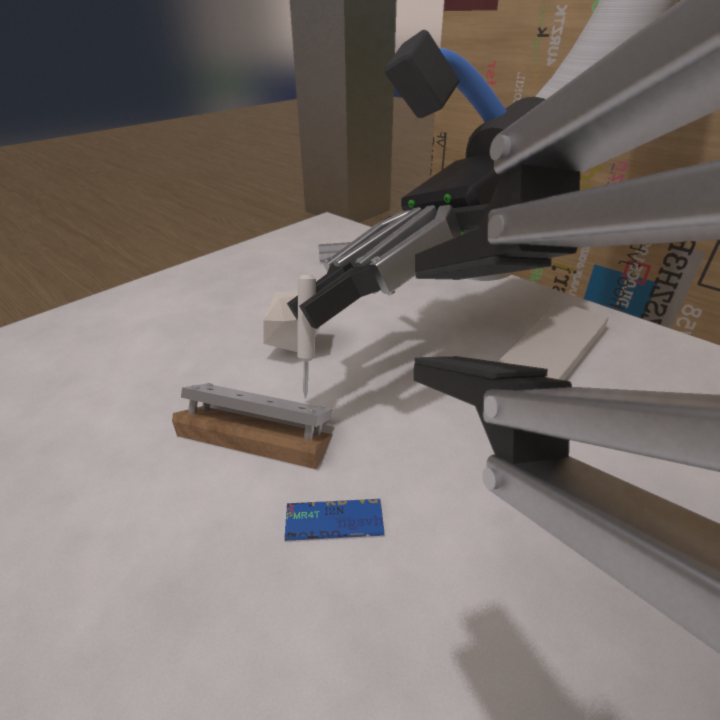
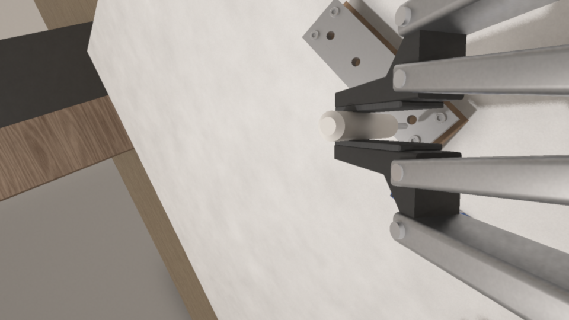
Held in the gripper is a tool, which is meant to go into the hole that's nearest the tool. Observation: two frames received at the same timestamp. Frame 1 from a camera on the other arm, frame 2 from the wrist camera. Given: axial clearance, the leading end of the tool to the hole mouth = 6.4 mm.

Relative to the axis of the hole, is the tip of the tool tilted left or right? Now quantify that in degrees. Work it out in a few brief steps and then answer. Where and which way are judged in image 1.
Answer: Tip at [305, 398]
50 mm back along its center line: [306, 311]
If it were straight, that would be at [318, 311]
The difference has a component of 11.2 px left
At about 1.8 px/mm, that's 11.2 / 1.8 = 6.2 mm
Its rear end leans asin(6.2 / 50) = 7° that way, so its tip points right
Answer: right, 7°

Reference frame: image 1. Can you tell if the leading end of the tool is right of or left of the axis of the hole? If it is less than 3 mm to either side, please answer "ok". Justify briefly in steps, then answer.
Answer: Tip at [305, 398], hole at [302, 408]
Gap along the axis ≈ 6.4 mm
Pushed straight in, it lands at [303, 409]
Its miss has a component of 1.9 px right
Scale that way ≈ 1.74 px/mm
Offset = 1.9 / 1.74 = 1.1 mm
Answer: ok

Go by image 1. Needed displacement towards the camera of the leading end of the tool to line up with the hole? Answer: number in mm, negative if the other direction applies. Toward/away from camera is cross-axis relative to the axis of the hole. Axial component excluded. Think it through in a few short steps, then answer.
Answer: Tip at [305, 398], hole at [302, 408]
Gap along the axis ≈ 6.4 mm
Pushed straight in, it lands at [303, 409]
Its miss has a component of 1.0 px towards the camera
Scale that way ≈ 0.34 px/mm
Offset = 1.0 / 0.34 = 2.9 mm
Answer: -2.9

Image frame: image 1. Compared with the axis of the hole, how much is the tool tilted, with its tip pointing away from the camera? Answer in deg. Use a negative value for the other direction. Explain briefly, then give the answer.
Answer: If it were straight, the tool would be seen about 80° from end-on
It's seen about 74° from end-on
Its rear end leans 80 - 74 = 6° towards the camera, so its tip points away from the camera
Answer: 6
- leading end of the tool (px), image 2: [408, 126]
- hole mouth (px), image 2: [411, 119]
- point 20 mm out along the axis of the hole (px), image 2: [402, 117]
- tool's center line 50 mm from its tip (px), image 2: [357, 126]
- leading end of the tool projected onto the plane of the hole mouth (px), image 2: [410, 126]

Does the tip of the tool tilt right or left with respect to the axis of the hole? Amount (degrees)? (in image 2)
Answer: right, 9°

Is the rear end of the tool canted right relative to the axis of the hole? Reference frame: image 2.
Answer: no
